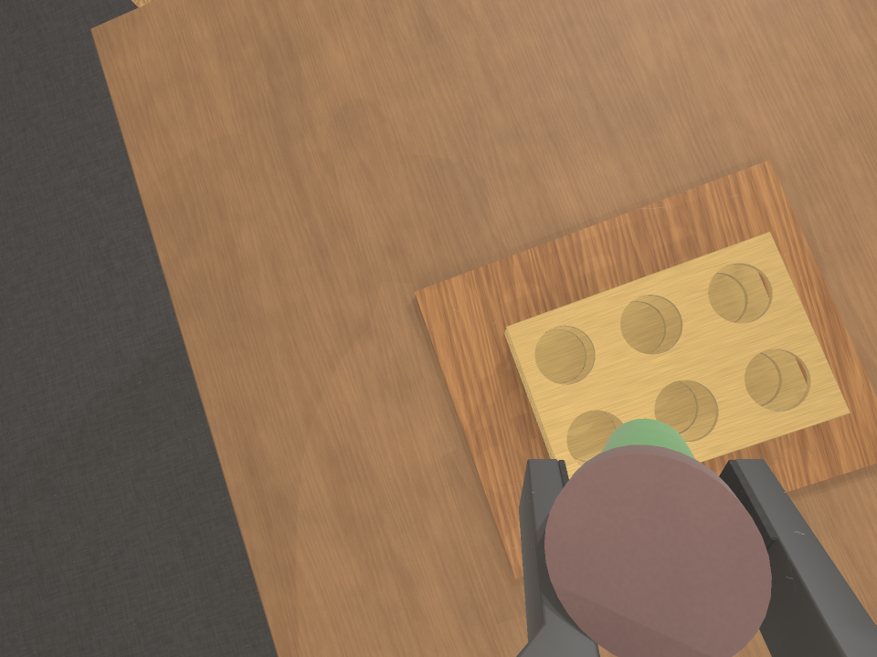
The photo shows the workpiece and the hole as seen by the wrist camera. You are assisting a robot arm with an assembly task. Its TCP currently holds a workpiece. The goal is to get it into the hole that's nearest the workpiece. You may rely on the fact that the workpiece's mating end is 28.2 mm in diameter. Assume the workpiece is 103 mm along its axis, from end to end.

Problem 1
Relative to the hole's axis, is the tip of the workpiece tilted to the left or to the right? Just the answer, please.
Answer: Right

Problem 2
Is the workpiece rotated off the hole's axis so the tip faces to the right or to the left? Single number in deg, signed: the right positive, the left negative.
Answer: 16.2

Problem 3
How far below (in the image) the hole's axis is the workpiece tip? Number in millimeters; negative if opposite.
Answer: -5.6

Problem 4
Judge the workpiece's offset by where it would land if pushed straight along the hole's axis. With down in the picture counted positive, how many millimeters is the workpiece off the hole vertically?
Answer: -5.6 mm
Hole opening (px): (597, 440)
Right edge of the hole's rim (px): (628, 441)
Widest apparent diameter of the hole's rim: 63 px
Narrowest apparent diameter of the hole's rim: 60 px
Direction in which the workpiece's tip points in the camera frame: [0.38, 0.08, 0.92]
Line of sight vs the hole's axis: 13.6 degrees
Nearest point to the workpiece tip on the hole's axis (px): (647, 474)
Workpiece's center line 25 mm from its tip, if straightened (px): (672, 473)
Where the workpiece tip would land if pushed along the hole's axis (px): (597, 429)
